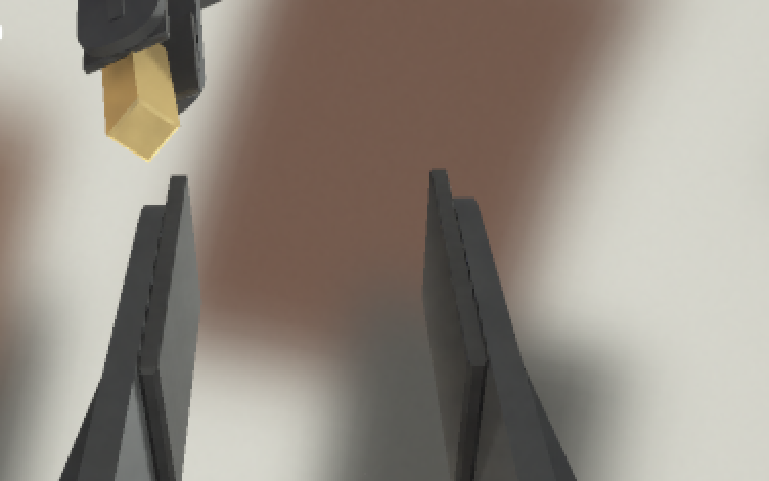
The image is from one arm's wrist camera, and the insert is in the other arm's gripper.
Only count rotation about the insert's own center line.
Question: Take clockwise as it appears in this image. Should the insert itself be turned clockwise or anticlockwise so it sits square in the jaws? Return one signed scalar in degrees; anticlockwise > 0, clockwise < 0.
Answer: -24

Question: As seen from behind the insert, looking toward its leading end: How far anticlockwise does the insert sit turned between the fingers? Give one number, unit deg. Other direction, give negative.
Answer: -24

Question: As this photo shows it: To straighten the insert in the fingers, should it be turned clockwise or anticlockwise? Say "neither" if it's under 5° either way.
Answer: clockwise

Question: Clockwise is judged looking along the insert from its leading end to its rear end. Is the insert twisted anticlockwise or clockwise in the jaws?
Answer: anticlockwise
